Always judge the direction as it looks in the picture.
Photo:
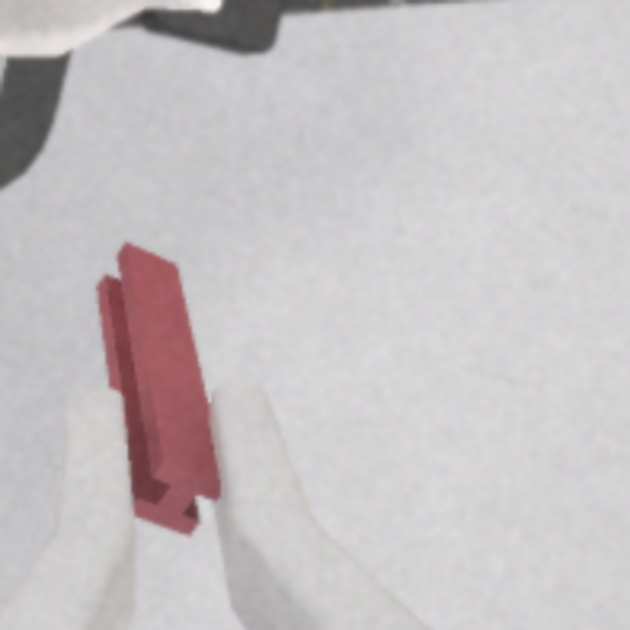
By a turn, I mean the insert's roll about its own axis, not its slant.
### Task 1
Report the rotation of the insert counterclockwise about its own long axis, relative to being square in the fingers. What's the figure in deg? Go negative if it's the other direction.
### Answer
-29

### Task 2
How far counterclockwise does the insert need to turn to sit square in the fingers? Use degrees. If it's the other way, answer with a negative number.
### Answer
+29
